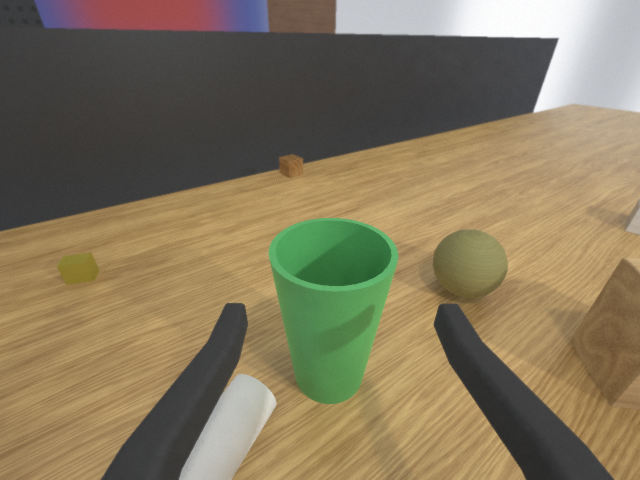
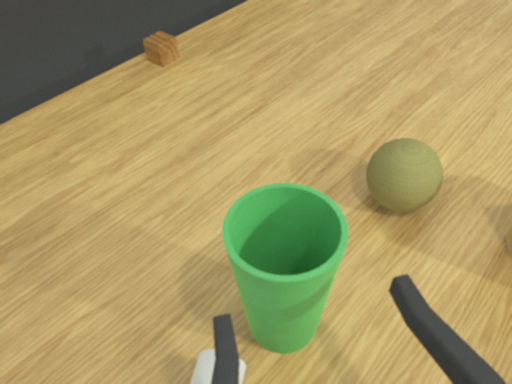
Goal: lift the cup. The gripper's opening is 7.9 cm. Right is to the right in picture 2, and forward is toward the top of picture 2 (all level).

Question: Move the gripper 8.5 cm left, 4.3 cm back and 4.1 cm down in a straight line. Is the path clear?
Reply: Yes
